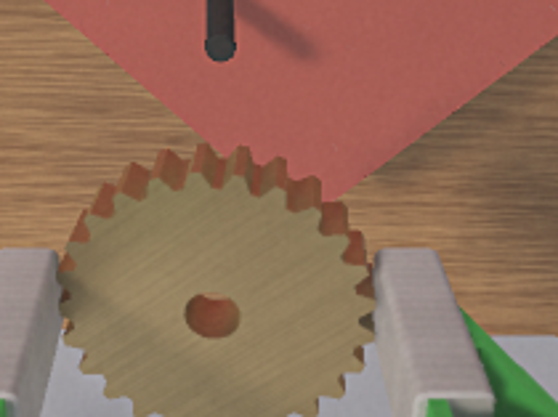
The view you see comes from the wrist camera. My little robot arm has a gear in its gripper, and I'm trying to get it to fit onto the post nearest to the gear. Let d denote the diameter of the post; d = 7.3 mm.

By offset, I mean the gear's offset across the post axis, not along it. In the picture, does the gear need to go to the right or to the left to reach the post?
It needs to go to the right.

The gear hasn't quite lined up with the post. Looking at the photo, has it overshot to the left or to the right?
It has overshot to the left.

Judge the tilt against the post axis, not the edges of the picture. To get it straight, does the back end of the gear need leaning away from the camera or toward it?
Away from the camera

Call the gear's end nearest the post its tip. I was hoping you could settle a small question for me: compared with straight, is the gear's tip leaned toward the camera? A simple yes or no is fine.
No

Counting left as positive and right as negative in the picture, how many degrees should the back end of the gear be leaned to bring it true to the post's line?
-6°

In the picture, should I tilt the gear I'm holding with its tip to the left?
Yes
